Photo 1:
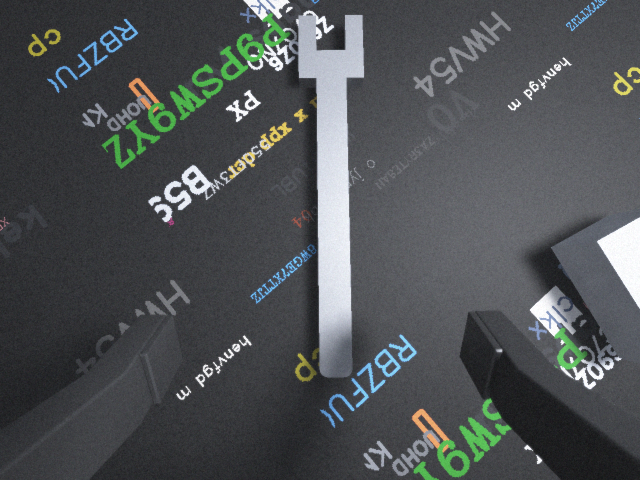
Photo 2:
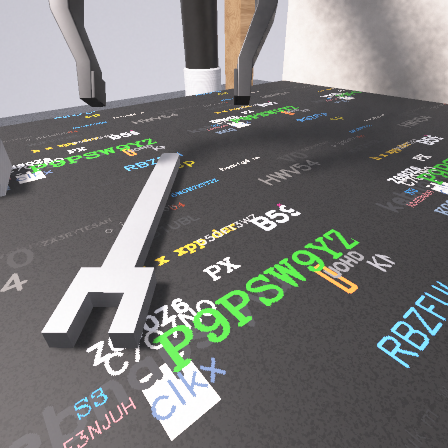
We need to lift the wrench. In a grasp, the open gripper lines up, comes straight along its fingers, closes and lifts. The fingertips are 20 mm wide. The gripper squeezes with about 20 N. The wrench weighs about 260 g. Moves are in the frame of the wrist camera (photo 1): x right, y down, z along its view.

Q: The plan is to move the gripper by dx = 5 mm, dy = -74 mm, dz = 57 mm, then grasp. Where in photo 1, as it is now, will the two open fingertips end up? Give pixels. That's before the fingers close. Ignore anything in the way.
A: (234, 163) and (424, 161)

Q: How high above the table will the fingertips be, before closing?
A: 10 mm

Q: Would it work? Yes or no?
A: Yes

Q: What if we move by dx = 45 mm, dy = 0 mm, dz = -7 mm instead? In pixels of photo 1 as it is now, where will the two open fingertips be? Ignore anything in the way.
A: (306, 344) and (610, 340)

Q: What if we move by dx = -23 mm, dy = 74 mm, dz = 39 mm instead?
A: (164, 473) and (378, 470)

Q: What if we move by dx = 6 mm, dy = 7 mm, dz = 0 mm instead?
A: (195, 359) and (479, 355)

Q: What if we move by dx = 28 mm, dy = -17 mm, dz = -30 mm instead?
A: (238, 304) and (624, 300)

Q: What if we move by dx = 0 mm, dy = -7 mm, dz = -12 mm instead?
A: (162, 325) and (479, 321)
